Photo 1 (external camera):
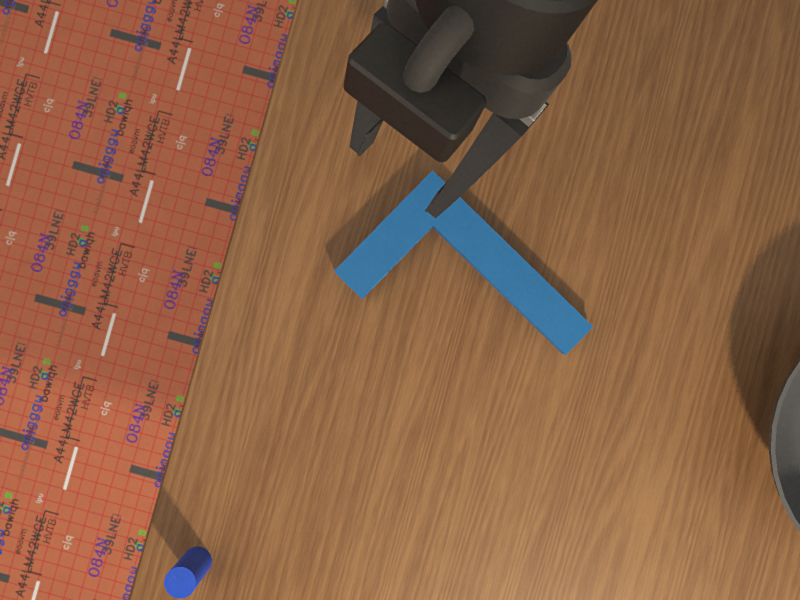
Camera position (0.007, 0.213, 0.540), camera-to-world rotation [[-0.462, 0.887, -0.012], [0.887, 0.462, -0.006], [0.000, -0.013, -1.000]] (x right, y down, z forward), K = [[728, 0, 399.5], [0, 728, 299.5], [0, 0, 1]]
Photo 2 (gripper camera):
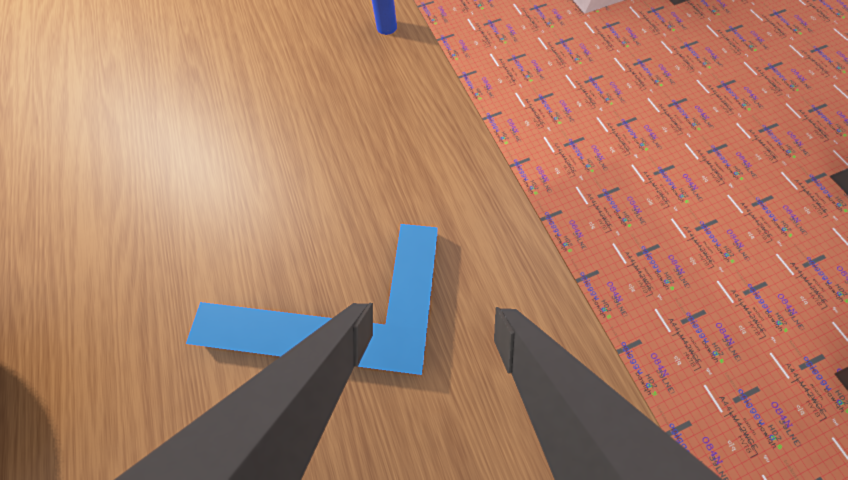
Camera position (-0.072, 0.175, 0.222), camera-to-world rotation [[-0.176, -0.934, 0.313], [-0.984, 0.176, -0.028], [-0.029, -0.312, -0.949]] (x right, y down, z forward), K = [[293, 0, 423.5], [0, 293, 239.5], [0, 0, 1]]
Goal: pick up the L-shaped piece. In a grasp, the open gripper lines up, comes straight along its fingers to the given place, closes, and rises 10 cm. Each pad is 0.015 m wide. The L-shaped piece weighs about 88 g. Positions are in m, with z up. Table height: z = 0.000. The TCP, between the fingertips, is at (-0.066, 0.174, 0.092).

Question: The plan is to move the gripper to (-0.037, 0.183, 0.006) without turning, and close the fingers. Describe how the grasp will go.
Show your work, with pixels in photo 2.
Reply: Open fingertips: (379, 287) and (449, 290)
Their height above the table: 0.006 m
Way in: clear.
The fingers overlap it by 0.013 m from their tips.
Width at the pads: 0.029 m
Once gripped, the pads press on it head-on.
Weight: about 88 g
Center of mass: (343, 316)
The pads can hold that.
Answer: It's held firmly, and lifts cleanly.

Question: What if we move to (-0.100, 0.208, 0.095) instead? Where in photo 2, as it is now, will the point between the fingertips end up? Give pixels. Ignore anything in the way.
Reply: (362, 430)

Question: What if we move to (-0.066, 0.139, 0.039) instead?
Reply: (490, 315)

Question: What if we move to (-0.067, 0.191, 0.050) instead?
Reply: (404, 332)

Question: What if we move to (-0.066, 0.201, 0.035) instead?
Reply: (389, 334)
